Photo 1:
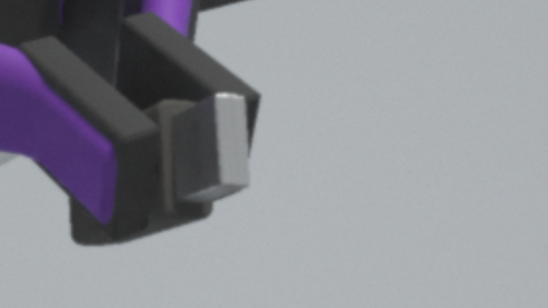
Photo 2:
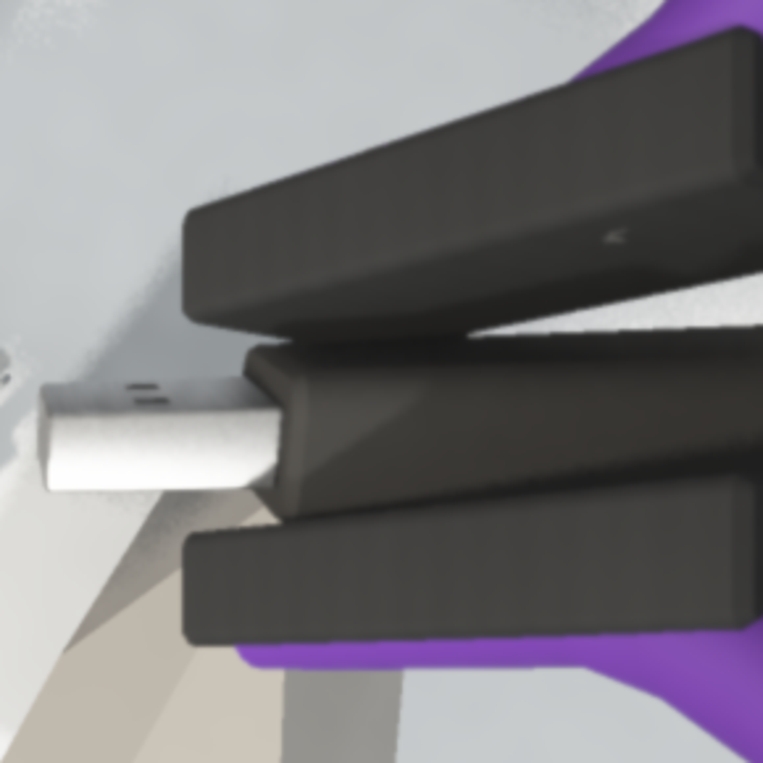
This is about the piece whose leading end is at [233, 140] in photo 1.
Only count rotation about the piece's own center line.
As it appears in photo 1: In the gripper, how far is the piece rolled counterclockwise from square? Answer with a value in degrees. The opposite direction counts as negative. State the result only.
-20
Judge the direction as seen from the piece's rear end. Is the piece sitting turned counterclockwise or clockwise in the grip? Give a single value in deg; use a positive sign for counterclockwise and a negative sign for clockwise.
20
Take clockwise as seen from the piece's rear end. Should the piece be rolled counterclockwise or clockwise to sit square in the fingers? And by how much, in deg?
20 degrees clockwise
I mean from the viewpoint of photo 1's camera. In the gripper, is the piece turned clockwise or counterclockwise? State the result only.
clockwise
